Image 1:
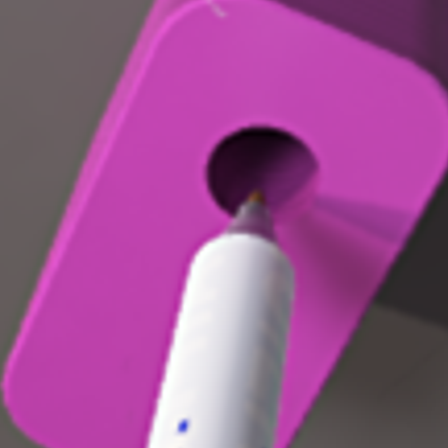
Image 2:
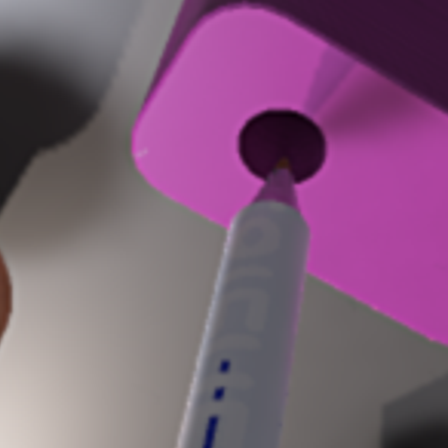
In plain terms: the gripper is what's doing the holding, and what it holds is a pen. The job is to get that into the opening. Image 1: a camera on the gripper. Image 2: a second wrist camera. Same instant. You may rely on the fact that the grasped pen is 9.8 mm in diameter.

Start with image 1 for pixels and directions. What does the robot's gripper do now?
It's lined up and straight, so guide it straight in.
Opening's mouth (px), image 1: (263, 176)
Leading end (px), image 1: (258, 194)
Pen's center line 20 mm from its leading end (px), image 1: (239, 299)
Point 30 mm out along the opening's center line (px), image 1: (234, 337)
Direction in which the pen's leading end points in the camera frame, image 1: [0.06, -0.47, 0.88]
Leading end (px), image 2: (284, 160)
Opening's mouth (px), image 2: (282, 147)
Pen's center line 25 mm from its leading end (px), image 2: (262, 277)
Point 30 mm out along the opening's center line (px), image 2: (254, 287)
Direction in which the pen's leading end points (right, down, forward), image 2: [0.10, -0.59, 0.80]
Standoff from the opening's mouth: 2.6 mm
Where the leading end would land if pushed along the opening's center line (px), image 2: (286, 149)
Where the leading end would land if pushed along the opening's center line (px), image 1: (261, 182)
